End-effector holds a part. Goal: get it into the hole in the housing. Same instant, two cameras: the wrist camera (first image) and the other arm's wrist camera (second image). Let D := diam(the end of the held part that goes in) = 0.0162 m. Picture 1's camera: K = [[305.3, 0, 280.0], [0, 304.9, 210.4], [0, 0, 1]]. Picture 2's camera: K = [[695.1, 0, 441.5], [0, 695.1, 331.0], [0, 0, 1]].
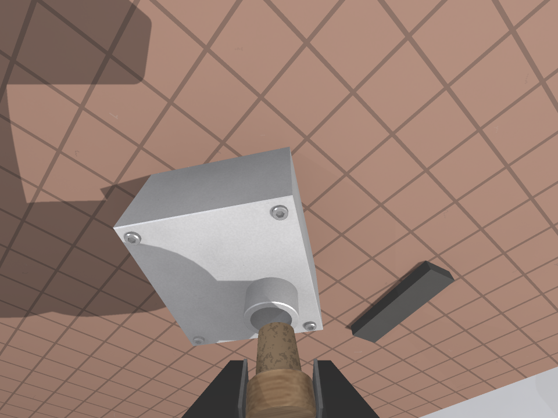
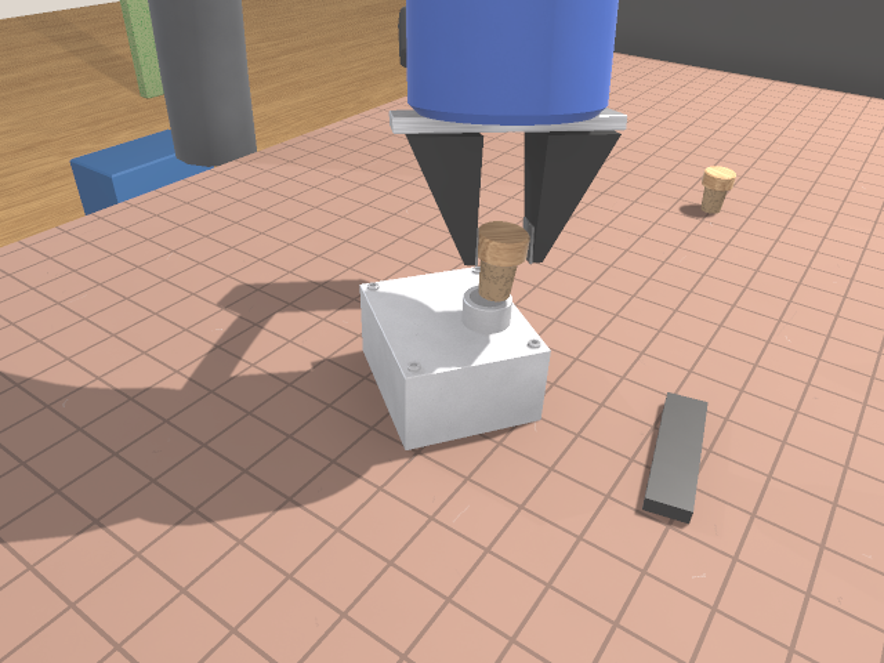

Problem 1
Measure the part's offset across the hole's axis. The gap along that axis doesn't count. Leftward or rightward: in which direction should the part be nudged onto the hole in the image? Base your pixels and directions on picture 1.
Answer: Leftward
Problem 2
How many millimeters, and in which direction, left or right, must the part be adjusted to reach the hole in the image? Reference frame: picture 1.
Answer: 2.2 mm, left
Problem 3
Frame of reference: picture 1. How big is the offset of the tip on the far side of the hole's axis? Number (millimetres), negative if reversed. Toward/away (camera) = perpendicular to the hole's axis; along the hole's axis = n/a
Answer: 2.7
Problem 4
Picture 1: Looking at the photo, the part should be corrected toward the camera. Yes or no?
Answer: Yes
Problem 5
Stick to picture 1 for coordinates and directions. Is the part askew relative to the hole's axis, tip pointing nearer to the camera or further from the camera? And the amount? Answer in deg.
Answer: 0 degrees
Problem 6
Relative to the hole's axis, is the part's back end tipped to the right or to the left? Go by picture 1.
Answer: right
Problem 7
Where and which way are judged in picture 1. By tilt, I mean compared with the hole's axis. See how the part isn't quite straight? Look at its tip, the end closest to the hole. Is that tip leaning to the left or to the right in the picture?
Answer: Left
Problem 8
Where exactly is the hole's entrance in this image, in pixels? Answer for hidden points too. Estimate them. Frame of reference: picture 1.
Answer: (271, 320)
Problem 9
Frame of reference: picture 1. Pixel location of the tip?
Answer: (276, 332)
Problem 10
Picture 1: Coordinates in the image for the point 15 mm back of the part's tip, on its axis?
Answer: (278, 371)
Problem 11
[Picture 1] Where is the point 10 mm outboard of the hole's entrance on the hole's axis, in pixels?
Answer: (270, 343)
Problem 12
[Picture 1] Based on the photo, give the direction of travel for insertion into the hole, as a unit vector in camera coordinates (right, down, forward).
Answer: [0.00, -0.58, 0.82]
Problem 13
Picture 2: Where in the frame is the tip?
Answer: (494, 293)
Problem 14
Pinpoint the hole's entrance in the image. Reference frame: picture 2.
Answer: (487, 297)
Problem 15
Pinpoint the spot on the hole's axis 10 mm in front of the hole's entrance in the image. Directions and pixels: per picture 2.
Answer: (489, 278)
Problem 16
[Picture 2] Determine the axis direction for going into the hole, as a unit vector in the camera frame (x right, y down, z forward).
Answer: [-0.03, 0.82, 0.57]
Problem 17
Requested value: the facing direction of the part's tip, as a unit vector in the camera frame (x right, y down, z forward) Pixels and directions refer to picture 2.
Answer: [-0.09, 0.82, 0.57]
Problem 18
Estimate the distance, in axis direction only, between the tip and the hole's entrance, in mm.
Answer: 3.7 mm
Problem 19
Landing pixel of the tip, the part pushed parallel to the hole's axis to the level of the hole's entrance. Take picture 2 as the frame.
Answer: (493, 300)
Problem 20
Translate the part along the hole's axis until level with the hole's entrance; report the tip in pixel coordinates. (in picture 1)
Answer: (276, 324)
